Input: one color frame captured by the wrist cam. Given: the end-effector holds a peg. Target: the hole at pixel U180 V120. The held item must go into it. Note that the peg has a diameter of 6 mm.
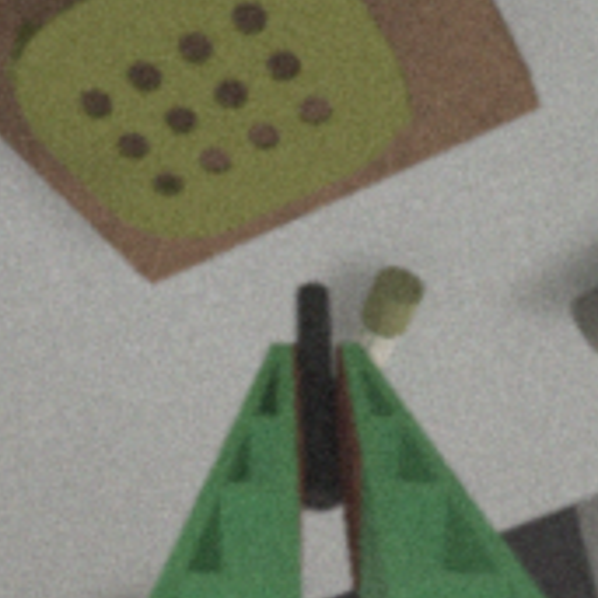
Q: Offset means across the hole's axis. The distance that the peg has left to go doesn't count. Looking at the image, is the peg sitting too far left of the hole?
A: No
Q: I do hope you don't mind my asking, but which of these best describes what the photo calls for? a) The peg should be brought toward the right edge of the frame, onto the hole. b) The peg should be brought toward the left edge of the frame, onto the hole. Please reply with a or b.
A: b
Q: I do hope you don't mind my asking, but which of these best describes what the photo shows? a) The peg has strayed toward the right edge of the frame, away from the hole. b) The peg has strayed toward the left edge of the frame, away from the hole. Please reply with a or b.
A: a
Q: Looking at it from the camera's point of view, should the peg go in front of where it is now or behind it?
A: front
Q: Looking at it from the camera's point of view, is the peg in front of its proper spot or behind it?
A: behind
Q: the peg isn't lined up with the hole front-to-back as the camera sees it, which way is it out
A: back, away from the camera
